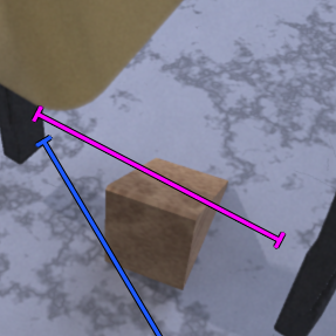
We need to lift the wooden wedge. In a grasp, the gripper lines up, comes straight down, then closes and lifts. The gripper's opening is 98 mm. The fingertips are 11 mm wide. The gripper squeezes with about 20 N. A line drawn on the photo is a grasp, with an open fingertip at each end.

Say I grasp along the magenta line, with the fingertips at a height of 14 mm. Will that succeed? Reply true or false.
true
